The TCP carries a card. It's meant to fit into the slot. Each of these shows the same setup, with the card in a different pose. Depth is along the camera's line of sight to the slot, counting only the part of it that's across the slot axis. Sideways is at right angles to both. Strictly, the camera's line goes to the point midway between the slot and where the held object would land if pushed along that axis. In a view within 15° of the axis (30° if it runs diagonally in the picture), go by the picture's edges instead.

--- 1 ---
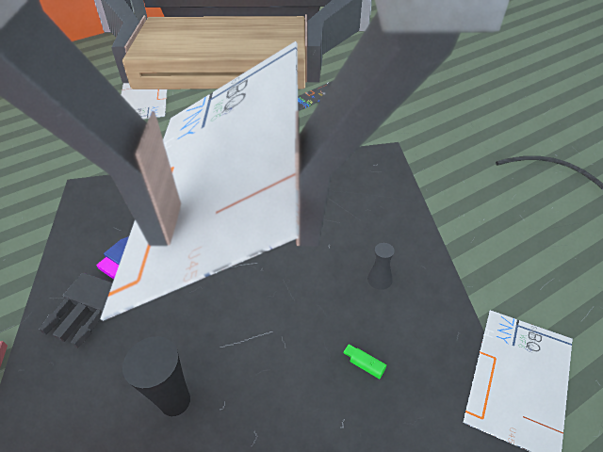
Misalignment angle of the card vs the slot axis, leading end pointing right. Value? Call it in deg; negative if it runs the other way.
0

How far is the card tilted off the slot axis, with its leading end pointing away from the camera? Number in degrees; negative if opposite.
+1

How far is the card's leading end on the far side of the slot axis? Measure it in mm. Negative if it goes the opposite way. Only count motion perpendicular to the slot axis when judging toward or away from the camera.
-4

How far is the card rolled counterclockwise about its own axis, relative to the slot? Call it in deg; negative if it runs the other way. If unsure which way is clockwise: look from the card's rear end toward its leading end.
+31

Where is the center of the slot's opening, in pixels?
(215, 74)

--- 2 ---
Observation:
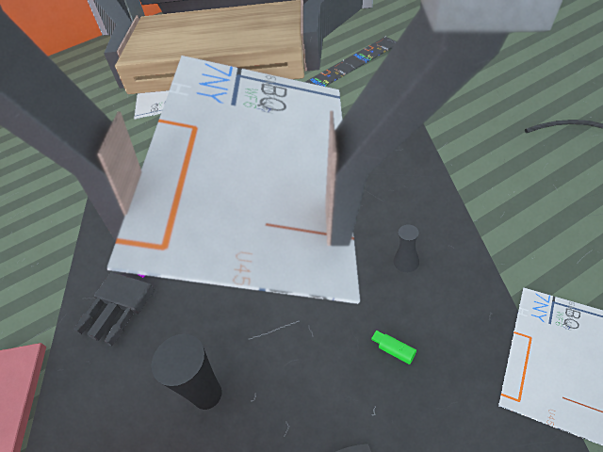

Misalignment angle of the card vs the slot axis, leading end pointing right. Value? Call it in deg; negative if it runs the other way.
0

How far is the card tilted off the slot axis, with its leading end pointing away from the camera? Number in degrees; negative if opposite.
0

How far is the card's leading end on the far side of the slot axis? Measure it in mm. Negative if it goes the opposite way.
-7

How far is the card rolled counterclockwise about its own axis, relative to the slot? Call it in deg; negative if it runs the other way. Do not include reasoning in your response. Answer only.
-19

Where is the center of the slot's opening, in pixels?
(210, 72)

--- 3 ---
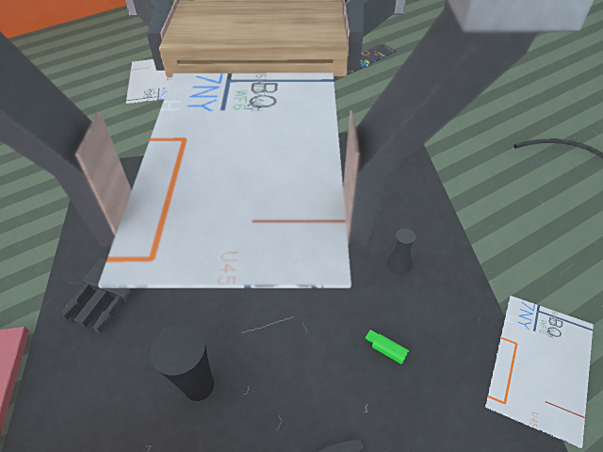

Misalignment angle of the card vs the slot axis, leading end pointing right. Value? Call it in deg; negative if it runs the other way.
0

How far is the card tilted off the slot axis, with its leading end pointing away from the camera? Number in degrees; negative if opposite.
0

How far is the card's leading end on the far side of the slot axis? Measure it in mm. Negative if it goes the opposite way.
0

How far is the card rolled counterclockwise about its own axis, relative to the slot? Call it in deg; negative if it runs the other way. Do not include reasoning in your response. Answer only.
0

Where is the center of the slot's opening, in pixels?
(254, 62)

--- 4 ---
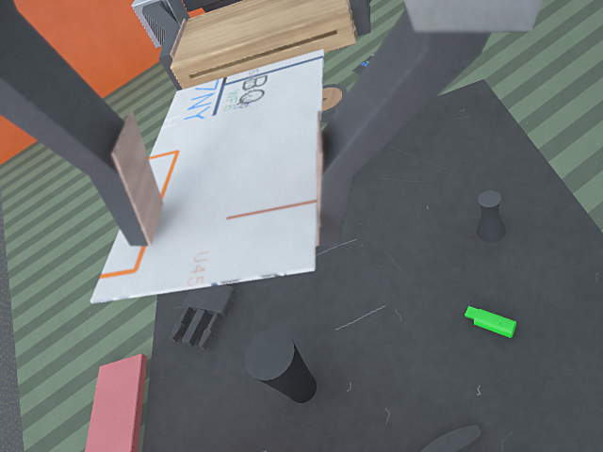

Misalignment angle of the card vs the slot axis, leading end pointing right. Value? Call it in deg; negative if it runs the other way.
+3

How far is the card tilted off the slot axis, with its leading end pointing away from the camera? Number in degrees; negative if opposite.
-1

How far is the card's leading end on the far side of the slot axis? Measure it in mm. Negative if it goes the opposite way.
+2

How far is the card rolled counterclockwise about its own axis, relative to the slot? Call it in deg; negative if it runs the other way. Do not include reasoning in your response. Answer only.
+1

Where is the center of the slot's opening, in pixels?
(260, 55)

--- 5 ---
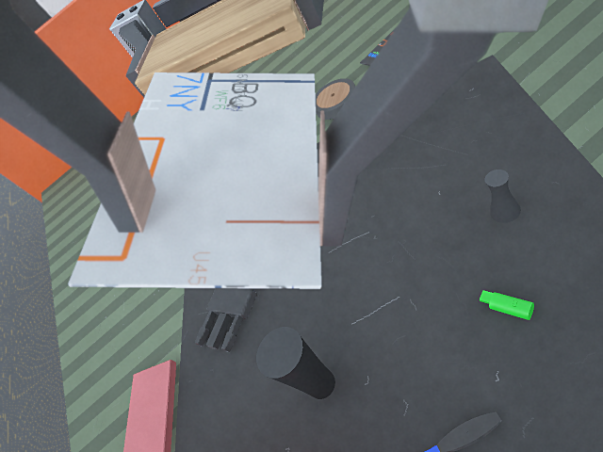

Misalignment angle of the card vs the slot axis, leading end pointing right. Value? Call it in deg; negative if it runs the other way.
0

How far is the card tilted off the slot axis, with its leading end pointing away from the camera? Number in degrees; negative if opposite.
0

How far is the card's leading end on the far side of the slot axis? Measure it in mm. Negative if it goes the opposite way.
-3

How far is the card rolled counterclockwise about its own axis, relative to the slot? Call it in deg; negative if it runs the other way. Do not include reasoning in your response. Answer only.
-26

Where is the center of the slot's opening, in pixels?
(216, 61)

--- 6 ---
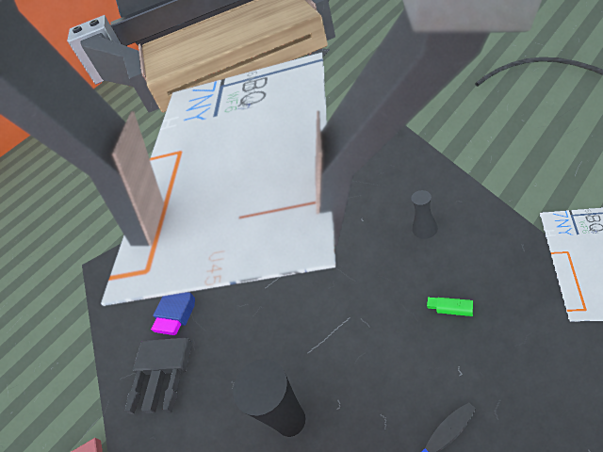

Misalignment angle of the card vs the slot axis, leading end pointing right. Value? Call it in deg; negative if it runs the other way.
+19

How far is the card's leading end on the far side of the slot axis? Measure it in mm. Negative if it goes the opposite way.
0

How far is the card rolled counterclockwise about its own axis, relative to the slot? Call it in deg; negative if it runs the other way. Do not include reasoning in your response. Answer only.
+2

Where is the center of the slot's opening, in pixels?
(240, 64)

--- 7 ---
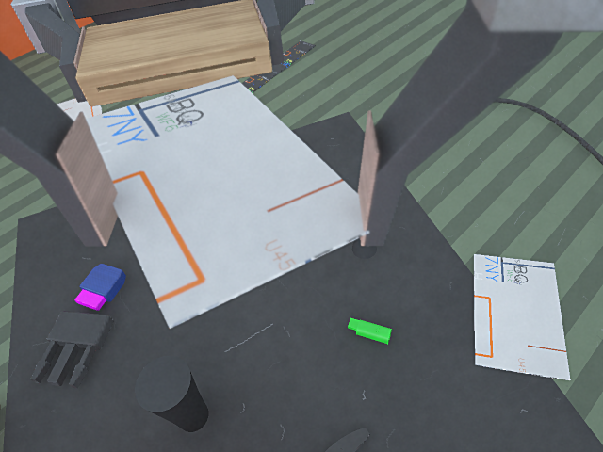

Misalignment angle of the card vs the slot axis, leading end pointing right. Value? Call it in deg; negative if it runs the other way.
-18

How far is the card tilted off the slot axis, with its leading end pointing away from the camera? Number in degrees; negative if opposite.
+5

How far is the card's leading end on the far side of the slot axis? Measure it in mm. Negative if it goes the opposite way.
+4

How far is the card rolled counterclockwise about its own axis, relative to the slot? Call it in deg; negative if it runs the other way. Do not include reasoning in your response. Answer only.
-4

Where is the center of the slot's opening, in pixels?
(178, 74)

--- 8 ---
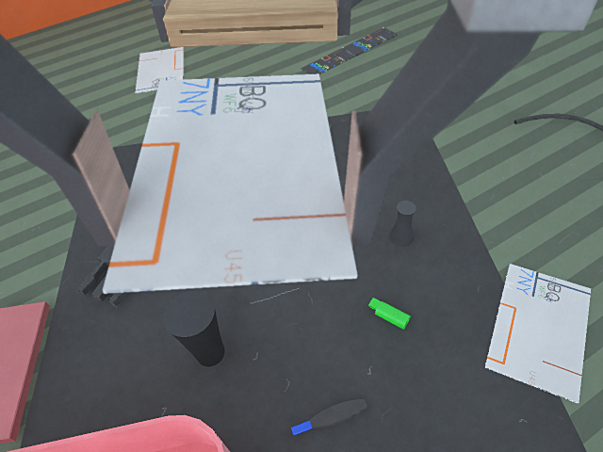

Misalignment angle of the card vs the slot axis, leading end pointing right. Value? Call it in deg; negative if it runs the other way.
-4

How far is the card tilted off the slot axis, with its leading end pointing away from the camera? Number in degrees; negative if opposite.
+3

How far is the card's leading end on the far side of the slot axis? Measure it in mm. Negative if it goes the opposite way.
+3

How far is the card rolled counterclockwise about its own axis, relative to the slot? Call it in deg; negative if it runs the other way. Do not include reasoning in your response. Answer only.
-2

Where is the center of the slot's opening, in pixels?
(251, 29)
